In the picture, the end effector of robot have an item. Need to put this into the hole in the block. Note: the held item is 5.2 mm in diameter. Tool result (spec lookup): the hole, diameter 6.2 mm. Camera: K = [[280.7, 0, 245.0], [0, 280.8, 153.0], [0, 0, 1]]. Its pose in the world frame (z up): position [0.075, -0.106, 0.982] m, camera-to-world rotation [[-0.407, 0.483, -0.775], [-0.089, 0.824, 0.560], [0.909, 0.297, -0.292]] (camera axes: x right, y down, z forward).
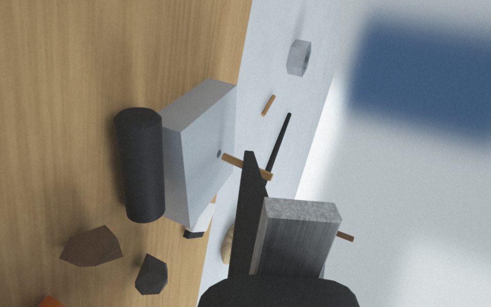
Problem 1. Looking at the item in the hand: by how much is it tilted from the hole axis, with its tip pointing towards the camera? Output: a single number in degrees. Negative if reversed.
4
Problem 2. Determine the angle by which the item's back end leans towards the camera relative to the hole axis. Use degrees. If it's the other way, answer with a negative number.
-4
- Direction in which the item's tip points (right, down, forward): [-0.89, -0.38, 0.23]
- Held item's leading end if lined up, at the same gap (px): (223, 154)
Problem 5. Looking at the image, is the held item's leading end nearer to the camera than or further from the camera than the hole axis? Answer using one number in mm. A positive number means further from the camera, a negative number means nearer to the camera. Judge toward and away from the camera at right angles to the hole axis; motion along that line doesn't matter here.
0.2
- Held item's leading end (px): (222, 156)
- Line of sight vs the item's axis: 73 deg
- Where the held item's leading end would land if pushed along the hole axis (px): (218, 154)
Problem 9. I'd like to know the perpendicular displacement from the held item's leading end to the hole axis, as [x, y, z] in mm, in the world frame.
[-0.3, -0.8, 0.0]
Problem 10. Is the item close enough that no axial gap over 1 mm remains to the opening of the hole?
No
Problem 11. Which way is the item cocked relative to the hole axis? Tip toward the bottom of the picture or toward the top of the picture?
Up
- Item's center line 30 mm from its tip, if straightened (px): (265, 170)
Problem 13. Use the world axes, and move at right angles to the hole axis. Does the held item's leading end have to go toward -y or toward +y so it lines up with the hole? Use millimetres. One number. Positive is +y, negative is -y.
-0.8
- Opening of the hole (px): (219, 153)
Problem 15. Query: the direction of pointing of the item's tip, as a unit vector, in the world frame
[0.00, -0.10, -0.99]
